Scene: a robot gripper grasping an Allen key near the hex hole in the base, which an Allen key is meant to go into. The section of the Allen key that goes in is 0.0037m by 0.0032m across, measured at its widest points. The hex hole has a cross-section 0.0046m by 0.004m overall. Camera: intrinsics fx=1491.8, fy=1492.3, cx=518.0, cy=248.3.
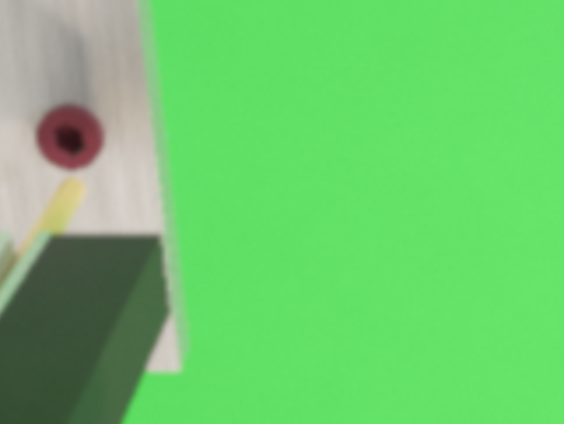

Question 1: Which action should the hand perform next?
Swing the Allen key's back end 2° toward the top of the picture, pivoting on its tip. Shift the Allen key 2.4 mm to the left and 3.7 mm toward the top of the picture. Then slide it straight in.

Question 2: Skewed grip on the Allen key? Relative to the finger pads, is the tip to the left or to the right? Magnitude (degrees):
0°

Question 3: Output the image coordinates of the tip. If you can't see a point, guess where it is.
(73, 187)

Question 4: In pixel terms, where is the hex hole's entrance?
(67, 140)

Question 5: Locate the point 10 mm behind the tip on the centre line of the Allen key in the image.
(53, 220)

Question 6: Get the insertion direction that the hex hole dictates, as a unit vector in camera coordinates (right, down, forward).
[0.00, -0.44, 0.90]

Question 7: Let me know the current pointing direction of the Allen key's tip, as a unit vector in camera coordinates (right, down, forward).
[0.00, -0.47, 0.88]

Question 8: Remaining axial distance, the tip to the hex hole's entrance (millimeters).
7.7 mm

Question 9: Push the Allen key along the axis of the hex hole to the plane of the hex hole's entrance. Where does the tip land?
(88, 164)
